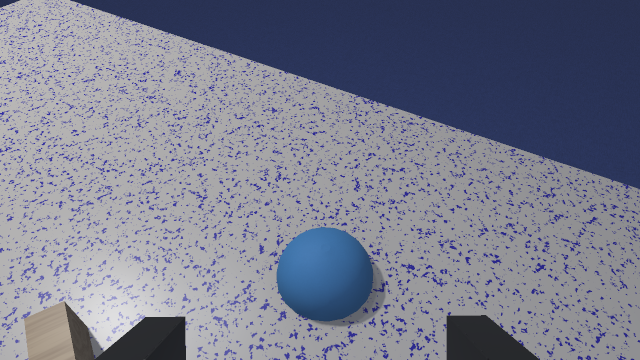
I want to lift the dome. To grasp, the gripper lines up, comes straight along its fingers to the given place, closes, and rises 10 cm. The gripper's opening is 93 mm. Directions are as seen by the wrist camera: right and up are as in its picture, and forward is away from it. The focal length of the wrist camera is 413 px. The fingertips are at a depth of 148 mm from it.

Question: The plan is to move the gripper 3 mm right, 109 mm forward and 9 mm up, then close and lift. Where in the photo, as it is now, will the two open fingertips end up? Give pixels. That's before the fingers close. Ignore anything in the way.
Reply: (248, 261) and (398, 261)

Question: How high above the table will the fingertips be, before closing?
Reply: 13 mm

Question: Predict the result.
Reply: It's held firmly, and lifts cleanly.

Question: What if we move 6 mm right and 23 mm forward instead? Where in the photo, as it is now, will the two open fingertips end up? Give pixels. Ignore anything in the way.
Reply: (217, 324) and (443, 322)
